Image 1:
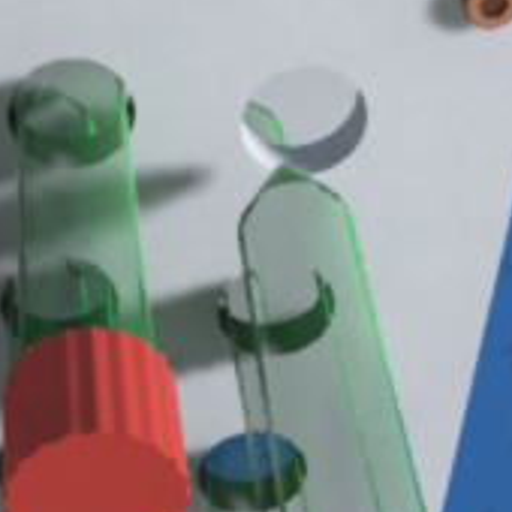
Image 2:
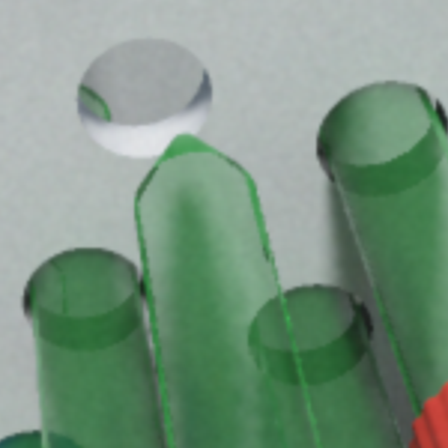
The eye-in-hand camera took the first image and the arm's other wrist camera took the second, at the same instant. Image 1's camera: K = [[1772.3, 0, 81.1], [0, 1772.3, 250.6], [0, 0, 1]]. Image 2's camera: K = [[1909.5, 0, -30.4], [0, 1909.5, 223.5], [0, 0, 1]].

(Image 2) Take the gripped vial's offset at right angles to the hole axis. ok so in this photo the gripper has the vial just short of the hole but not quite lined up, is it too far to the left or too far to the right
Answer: too far to the right
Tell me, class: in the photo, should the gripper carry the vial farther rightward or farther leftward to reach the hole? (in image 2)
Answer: It should carry it farther leftward.
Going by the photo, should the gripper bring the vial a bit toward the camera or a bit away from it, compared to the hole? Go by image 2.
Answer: A bit toward the camera, 2.8 mm.
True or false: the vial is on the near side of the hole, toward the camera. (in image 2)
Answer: False
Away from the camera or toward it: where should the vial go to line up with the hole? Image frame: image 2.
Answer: Toward it
